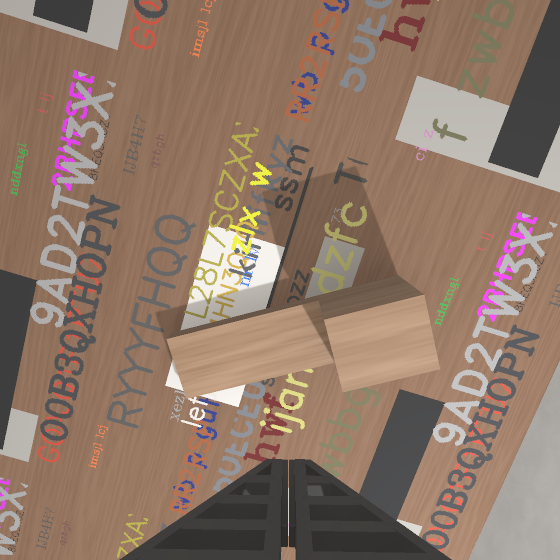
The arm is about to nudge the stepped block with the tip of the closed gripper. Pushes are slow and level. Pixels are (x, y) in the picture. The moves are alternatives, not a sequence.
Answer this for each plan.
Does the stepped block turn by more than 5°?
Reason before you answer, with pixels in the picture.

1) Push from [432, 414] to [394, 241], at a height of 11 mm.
Center of mass: [332, 334]
Looking along the push, its line passes 45 mm right of the center of mass.
Pushing on the right turns it counterclockwise.
Answer: Yes.

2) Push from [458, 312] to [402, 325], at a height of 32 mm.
Center of mass: [332, 334]
The line of the push goes through the center of mass.
That leaves almost no lever to turn it.
Answer: No.

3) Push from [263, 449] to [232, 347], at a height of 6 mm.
Center of mass: [332, 334]
Looking along the push, its line passes 58 mm left of the center of mass.
Pushing on the left turns it clockwise.
Answer: Yes.

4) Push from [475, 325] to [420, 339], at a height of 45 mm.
Center of mass: [332, 334]
Looking along the push, its line passes 4 mm left of the center of mass.
That leaves almost no lever to turn it.
Answer: No.

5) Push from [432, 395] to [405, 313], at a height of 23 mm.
Center of mass: [332, 334]
Looking along the push, its line passes 40 mm right of the center of mass.
Pushing on the right turns it counterclockwise.
Answer: Yes.
